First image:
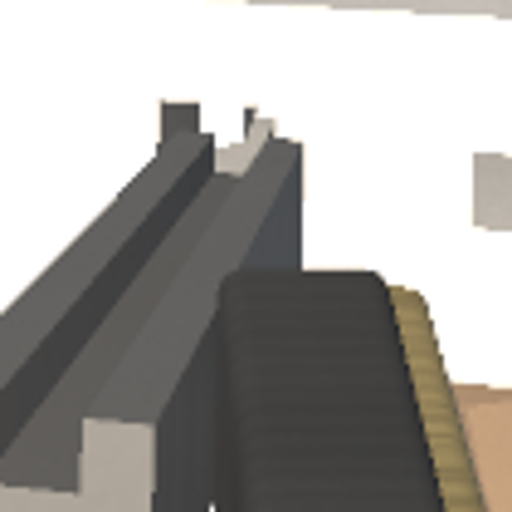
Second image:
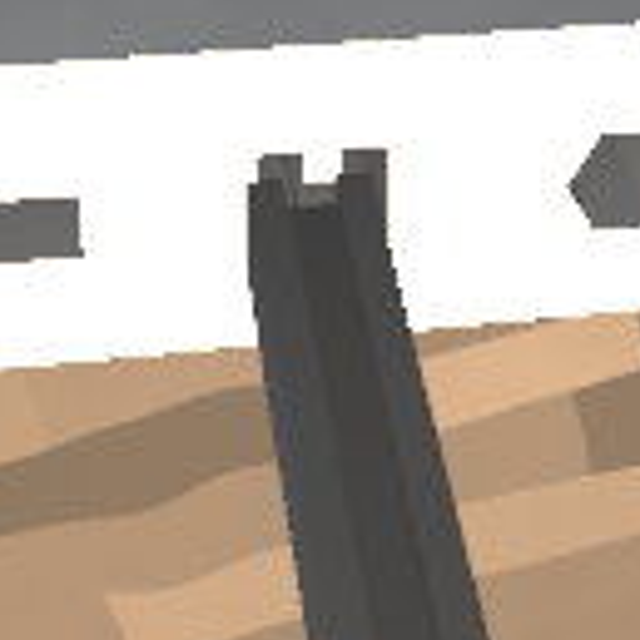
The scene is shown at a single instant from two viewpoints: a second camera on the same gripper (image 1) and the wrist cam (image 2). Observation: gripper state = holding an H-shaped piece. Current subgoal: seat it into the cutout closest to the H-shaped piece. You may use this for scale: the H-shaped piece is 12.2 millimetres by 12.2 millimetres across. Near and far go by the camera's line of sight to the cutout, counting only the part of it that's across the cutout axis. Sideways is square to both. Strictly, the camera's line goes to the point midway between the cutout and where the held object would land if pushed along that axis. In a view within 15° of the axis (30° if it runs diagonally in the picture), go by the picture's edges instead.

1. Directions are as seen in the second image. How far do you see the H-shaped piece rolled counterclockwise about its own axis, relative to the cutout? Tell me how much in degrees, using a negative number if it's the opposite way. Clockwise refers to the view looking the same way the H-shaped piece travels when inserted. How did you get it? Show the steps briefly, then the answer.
Across its tip, its midline runs from [245, 230] to [370, 220]
Matched to the cutout, that would run from [245, 230] to [370, 220]
So it's rolled about 0°
=> 0
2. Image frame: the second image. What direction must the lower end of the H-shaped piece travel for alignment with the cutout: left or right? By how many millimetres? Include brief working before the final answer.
Tip at [308, 225], cutout at [323, 206]
Gap along the axis ≈ 5.1 mm
Pushed straight in, it lands at [302, 197]
Its miss has a component of 19.4 px left
Scale that way ≈ 10.06 px/mm
Offset = 19.4 / 10.06 = 1.9 mm
=> 1.9 mm right
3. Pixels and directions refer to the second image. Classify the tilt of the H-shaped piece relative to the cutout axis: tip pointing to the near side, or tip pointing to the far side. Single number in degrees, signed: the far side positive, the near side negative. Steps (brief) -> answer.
Tip at [308, 225]
50 mm back along its center line: [391, 625]
If it were straight, that would be at [388, 581]
The difference has a component of 44.9 px to the far side
At about 9.28 px/mm, that's 44.9 / 9.28 = 4.8 mm
Its tail end leans asin(4.8 / 50) = 6° that way, so its tip points to the near side
=> -6
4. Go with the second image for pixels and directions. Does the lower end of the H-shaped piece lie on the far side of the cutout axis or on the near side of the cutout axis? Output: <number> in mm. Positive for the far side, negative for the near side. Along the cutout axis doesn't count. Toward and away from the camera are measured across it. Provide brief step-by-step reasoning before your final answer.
The second image: tip at [308, 225], cutout at [323, 206]
The first image: tip at [239, 201], cutout at [223, 171]
Let g be the gap along the axis, d the offset away from the second image's camera, and s the offset to the right in the second image
s ≈ -1.9 mm
In the second image it looks 1.5 mm out along the axis: 0.56 g + 0.83 d + 0.01 s = 1.5
In the first image it looks 1.8 mm out along the axis: 0.28 g - 0.81 d + 0.51 s = 1.8
Solving: g = 5.1 mm, d = -1.6 mm
=> -1.6
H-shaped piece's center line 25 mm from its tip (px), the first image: [205, 255]
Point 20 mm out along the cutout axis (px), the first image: [196, 231]
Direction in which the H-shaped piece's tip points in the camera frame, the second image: [-0.19, -0.61, 0.77]
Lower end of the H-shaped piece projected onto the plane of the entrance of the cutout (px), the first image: [245, 186]
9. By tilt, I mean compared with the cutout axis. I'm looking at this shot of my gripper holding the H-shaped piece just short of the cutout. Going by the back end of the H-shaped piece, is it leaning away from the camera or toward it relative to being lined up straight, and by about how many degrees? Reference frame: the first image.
Toward the camera, 5°
